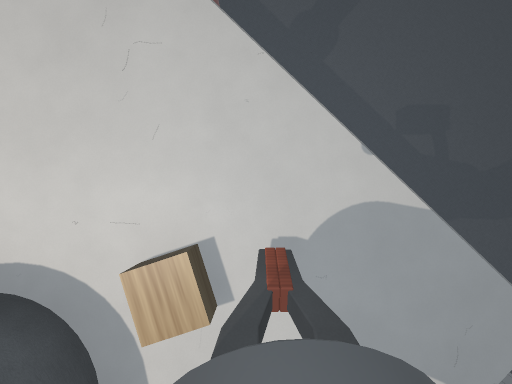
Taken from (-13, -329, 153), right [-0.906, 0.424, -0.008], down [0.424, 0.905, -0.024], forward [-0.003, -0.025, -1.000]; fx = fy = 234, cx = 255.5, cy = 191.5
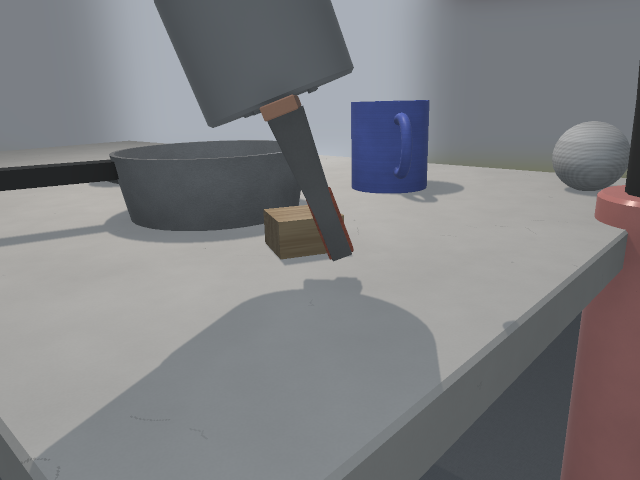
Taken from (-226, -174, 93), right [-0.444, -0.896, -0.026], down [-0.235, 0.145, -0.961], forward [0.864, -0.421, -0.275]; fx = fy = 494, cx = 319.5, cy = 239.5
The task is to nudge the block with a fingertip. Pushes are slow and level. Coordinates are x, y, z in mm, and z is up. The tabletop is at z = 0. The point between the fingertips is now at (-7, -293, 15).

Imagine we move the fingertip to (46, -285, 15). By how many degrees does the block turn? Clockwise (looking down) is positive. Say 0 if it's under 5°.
30
